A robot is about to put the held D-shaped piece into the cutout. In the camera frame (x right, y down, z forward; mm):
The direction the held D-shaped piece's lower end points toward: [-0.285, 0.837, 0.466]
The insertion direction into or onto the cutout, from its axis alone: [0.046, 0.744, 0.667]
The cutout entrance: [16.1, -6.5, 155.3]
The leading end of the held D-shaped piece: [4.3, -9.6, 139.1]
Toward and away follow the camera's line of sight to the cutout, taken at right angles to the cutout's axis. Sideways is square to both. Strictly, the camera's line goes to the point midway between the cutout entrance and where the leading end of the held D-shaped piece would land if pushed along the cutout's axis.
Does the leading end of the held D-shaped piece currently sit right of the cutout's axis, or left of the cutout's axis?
Left
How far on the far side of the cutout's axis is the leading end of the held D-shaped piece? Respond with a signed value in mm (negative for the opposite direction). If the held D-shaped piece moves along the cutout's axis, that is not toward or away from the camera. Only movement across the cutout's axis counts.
-11
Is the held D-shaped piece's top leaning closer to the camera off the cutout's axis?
No
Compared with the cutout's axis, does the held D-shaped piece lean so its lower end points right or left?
Left
